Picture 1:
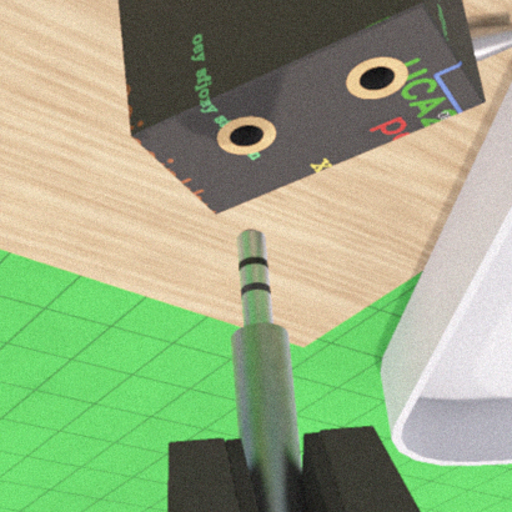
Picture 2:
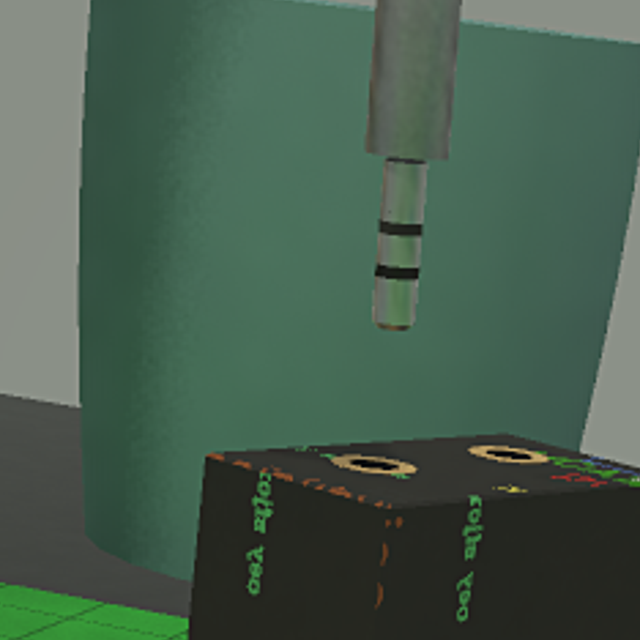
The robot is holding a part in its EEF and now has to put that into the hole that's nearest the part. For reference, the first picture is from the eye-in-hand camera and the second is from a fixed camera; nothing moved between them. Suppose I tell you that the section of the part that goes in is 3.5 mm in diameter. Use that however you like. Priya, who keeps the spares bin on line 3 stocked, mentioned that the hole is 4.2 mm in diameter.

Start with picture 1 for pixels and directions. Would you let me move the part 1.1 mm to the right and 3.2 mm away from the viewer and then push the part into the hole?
Not yet. That move goes the wrong way. Tilt the part's tail end 2° to the right, pivoting on its tip. Move the part 1.1 mm to the right and 3.2 mm toward the viewer. Then guide it straight in.
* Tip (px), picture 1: [250, 234]
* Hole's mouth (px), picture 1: [246, 135]
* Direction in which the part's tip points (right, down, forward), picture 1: [-0.07, -0.91, 0.40]
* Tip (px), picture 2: [392, 328]
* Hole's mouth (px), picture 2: [374, 465]
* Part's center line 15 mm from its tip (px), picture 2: [407, 142]
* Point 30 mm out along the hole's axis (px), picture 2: [414, 102]
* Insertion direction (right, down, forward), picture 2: [-0.13, 0.97, 0.20]
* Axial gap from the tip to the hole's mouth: 12.0 mm
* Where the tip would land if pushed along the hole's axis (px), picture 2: [376, 472]
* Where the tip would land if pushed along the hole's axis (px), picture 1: [239, 153]
